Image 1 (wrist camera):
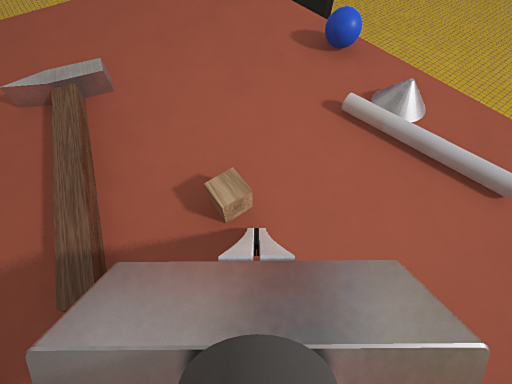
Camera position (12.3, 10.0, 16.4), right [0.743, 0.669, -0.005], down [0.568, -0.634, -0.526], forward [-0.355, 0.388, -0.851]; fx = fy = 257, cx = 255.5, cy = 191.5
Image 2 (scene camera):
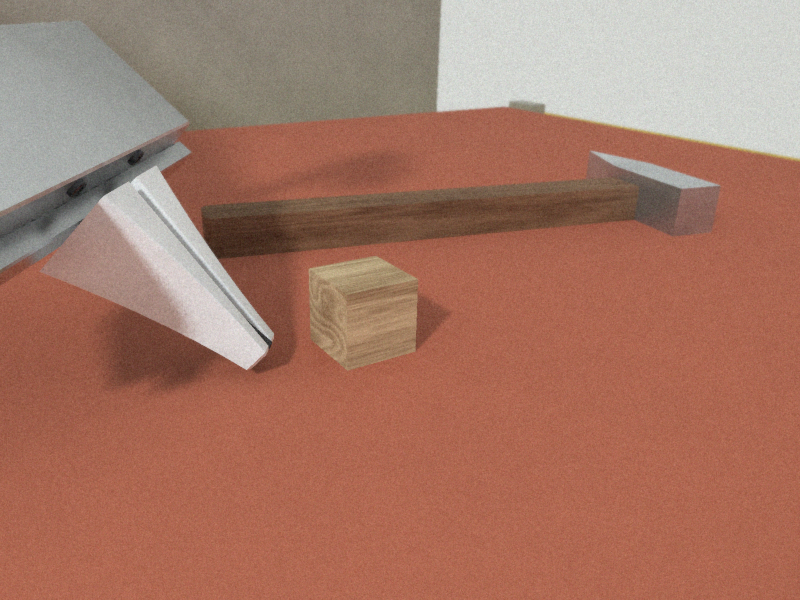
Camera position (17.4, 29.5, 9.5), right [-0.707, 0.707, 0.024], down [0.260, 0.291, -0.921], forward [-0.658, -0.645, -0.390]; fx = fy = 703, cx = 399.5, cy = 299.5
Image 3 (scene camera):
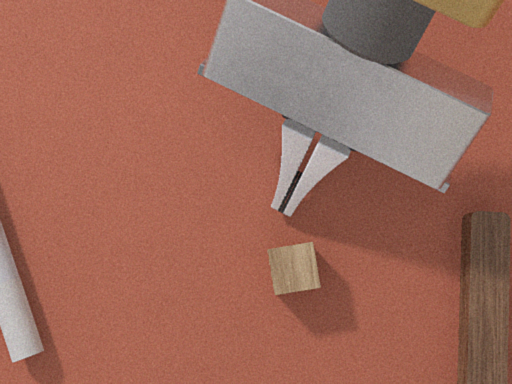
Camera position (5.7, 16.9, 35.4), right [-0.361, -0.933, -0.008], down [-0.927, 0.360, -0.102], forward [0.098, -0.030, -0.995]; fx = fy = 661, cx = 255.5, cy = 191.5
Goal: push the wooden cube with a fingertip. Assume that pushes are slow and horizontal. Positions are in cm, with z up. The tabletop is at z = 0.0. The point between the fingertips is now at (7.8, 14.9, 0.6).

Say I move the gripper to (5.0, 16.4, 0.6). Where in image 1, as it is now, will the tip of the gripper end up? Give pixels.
(240, 193)

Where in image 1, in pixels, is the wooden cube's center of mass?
(229, 195)

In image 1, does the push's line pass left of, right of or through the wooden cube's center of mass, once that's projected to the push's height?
Right of it

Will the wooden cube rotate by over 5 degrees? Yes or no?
Yes

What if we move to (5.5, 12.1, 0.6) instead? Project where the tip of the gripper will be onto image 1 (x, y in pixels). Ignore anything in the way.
(200, 240)
